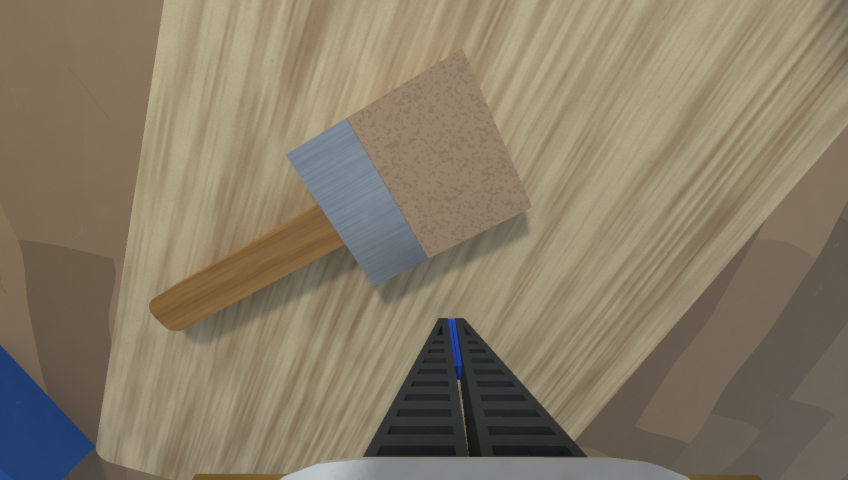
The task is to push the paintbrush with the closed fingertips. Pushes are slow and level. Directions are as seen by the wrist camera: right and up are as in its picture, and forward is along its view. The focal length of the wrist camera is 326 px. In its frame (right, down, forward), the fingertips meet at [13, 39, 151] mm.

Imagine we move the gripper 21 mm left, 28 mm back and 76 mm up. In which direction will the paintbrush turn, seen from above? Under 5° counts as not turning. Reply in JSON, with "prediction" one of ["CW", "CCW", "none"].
{"prediction": "CCW"}

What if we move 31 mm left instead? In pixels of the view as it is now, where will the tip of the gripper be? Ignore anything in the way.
[384, 324]

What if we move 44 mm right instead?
[545, 324]
